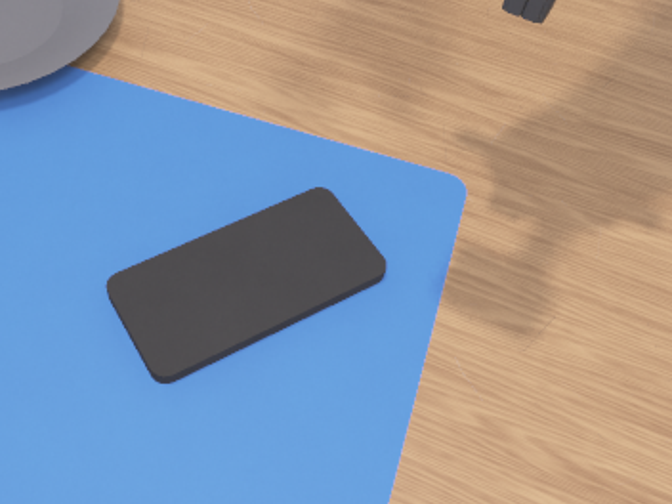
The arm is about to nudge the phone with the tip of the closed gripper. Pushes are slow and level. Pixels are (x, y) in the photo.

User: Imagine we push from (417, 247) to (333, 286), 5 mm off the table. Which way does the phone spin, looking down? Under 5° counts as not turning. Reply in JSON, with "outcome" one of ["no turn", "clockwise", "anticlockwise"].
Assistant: {"outcome": "clockwise"}
